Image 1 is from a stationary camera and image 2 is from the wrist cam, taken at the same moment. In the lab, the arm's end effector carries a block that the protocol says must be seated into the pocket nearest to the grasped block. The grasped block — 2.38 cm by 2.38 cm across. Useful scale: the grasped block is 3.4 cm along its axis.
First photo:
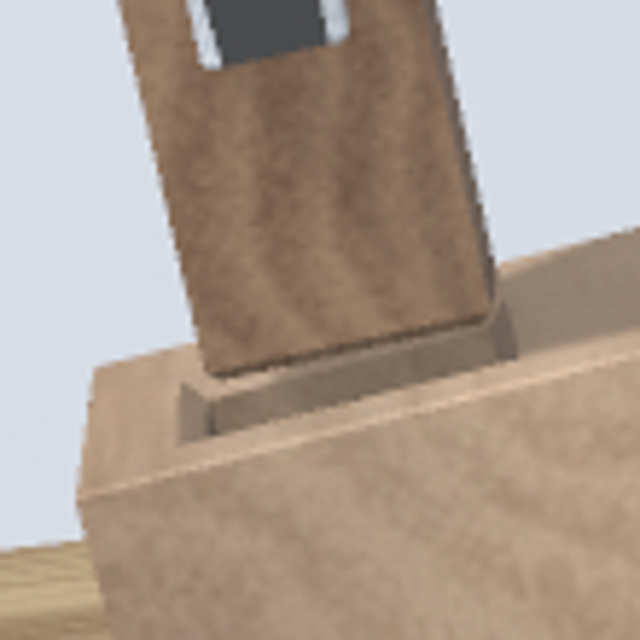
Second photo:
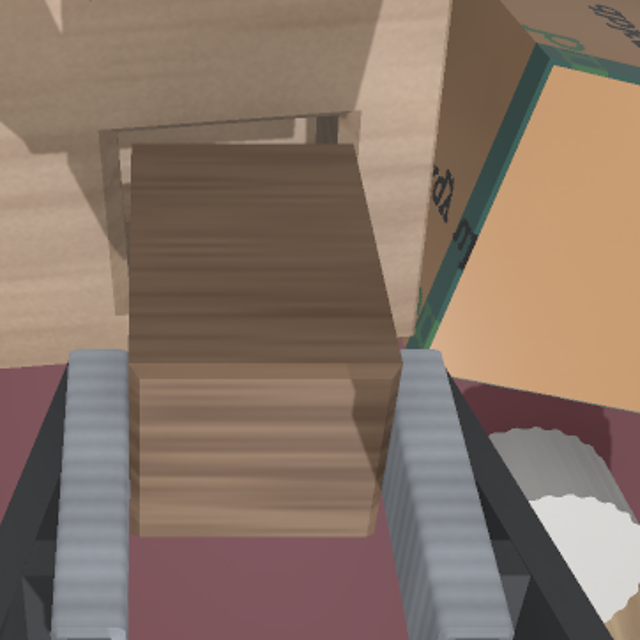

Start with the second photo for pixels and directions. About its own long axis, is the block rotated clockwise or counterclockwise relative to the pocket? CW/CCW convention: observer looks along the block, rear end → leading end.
clockwise

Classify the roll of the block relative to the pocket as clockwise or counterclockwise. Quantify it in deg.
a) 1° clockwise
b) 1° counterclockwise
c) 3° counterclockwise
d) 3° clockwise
d

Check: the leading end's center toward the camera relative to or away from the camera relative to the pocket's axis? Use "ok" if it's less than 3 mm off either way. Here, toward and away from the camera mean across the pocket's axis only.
ok

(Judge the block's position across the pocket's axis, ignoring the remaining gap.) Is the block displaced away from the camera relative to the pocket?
No

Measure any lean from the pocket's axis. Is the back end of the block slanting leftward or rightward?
It slants leftward.

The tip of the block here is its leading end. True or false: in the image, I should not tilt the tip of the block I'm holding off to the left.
False

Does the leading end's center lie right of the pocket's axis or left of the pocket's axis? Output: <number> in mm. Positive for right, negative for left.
0.6

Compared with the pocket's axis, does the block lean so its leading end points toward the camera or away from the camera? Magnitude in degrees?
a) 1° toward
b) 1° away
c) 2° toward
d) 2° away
d

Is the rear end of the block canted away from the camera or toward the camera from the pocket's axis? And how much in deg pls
2° toward
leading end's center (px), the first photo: [357, 333]
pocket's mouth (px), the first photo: [345, 369]
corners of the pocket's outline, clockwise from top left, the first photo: [202, 377], [483, 305], [495, 360], [200, 436]
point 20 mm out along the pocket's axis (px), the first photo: [284, 137]
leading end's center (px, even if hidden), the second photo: [237, 223]
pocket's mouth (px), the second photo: [231, 218]
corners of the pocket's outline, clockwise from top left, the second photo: [117, 143], [342, 126], [333, 287], [130, 303]
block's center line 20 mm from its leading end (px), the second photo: [248, 350]
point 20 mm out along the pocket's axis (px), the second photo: [253, 346]
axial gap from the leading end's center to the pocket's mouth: 2.7 mm
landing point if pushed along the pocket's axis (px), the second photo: [234, 207]
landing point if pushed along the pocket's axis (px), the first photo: [365, 364]

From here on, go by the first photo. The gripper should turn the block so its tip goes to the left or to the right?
So the tip goes to the right.

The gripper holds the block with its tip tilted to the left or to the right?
The tip is tilted to the left.
